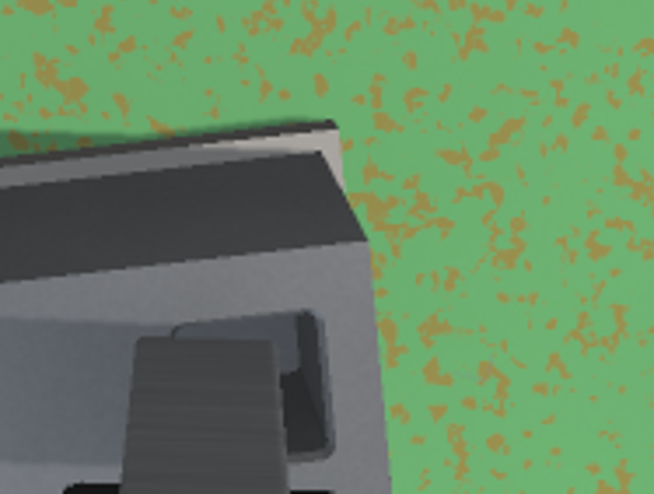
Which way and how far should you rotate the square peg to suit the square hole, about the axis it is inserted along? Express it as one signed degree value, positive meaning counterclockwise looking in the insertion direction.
+6°
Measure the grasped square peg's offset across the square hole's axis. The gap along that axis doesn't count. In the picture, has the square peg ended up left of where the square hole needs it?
Yes
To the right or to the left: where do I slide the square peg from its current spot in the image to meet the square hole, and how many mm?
To the right, 5.2 mm
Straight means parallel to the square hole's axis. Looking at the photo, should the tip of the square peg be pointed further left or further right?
It should be pointed further left.
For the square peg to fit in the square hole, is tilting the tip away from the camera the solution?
No
